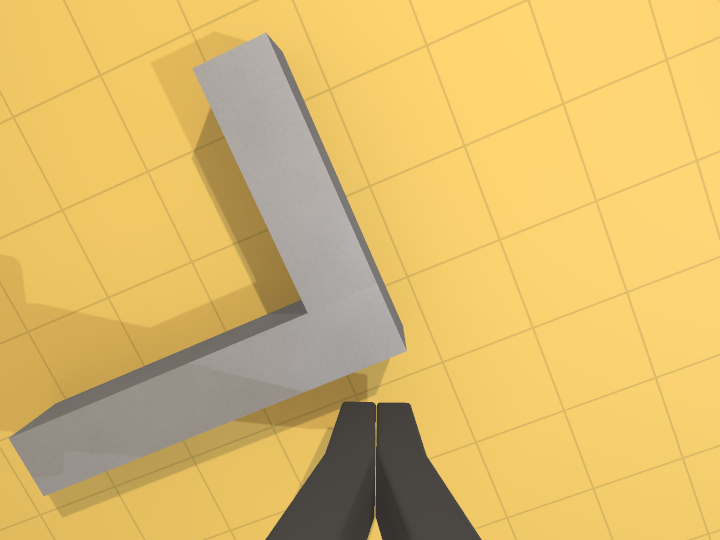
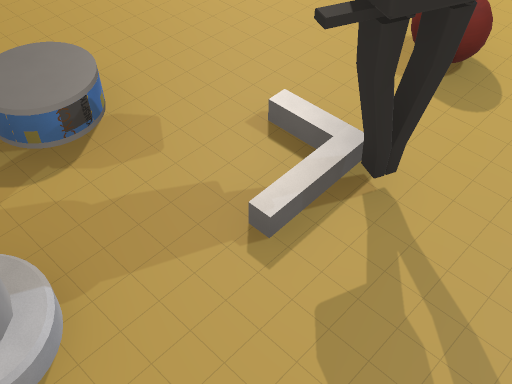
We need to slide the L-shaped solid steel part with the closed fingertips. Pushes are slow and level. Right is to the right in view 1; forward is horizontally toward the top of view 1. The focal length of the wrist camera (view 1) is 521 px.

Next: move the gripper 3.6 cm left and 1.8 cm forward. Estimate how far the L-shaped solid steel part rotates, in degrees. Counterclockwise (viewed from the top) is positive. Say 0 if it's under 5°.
-18
